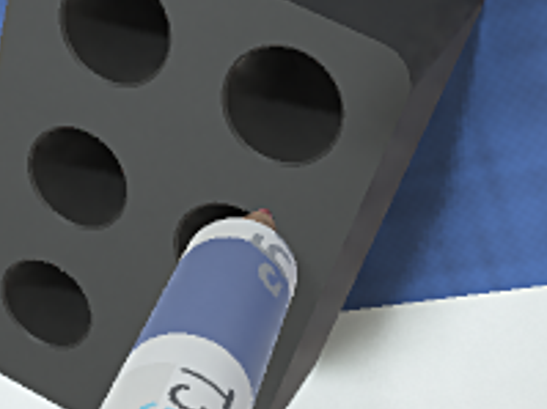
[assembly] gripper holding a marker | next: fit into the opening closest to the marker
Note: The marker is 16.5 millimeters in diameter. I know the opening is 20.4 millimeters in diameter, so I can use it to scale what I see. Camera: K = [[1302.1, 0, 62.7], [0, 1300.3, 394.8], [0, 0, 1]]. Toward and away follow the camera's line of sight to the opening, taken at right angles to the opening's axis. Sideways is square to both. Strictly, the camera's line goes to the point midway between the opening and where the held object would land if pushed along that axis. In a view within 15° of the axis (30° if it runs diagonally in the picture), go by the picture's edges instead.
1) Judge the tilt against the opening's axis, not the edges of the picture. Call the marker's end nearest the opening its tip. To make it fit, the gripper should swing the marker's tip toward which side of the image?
Right
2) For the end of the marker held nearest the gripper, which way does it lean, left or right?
right
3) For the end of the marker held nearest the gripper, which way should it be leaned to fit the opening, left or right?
left
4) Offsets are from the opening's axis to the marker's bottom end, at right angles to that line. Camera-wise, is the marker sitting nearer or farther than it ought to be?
farther
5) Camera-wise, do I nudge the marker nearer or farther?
nearer
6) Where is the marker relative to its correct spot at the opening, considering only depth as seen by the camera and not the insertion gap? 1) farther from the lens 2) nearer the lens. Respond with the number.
1
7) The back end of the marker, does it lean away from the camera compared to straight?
No
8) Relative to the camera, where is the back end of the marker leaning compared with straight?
Toward the camera
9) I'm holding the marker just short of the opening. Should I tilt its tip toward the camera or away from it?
Toward the camera.
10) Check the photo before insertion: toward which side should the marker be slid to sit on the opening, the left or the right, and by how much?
The left, 9 mm
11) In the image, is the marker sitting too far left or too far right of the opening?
Right
